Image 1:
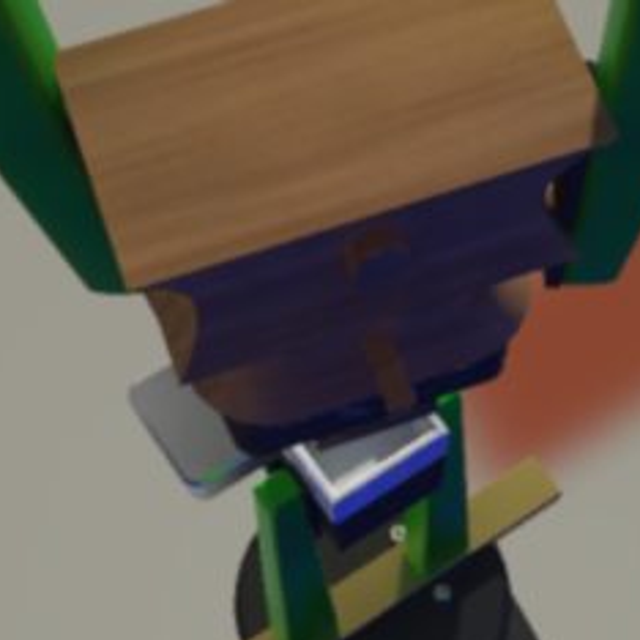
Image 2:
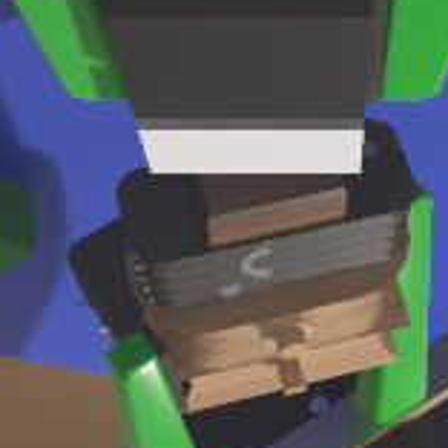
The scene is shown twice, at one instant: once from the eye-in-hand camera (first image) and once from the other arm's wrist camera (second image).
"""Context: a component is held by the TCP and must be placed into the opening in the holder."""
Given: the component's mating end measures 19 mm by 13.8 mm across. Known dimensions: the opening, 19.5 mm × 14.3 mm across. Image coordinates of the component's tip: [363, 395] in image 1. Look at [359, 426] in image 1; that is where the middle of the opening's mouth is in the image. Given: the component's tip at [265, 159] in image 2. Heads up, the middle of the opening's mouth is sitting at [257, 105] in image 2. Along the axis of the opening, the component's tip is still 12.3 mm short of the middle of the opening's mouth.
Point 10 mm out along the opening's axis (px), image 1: [357, 394]
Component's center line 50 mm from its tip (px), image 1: [334, 113]
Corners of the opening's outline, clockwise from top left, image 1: [287, 424], [383, 365], [431, 428], [335, 489]
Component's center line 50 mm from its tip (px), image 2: [273, 324]
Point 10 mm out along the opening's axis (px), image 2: [263, 160]
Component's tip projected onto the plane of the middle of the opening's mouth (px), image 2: [258, 92]
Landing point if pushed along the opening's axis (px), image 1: [366, 434]
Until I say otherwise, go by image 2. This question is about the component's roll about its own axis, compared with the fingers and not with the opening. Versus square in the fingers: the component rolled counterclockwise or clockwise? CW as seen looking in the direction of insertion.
Counterclockwise
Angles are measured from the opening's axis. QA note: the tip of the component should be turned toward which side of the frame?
Left
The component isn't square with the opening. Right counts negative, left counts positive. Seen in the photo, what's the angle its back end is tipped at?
2°
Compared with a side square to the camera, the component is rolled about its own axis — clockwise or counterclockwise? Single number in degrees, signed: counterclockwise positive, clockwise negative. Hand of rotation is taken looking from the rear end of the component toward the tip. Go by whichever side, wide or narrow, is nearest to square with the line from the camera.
-12
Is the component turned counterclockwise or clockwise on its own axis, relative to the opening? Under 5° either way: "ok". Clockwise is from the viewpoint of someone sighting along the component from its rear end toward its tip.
Clockwise
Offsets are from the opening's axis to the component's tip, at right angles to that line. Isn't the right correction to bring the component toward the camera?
Yes
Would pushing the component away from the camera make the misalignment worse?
Yes
